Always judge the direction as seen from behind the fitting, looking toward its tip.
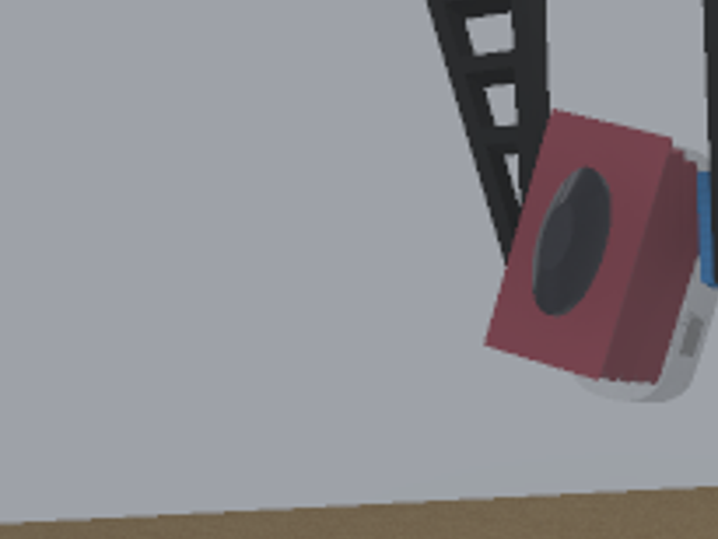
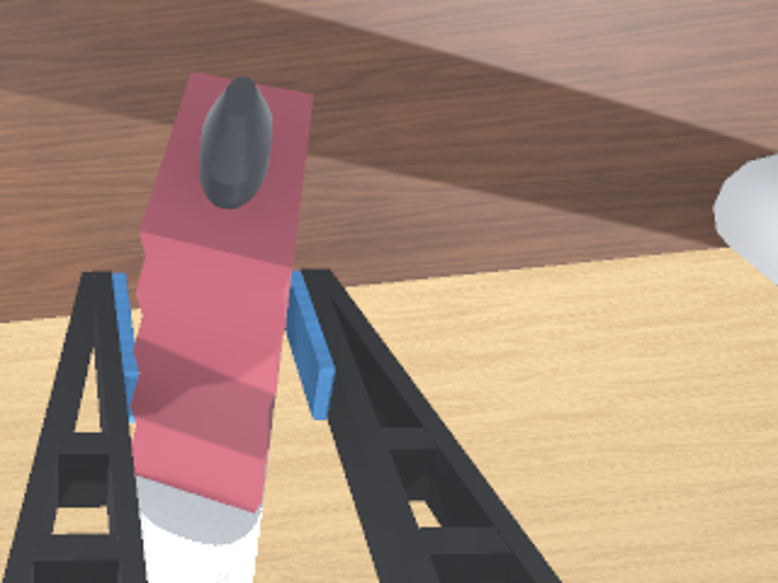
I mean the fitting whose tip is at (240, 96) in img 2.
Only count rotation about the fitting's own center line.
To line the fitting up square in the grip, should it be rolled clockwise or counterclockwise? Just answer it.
clockwise
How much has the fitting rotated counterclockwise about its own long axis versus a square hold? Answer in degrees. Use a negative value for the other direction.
20
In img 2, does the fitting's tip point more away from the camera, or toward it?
toward
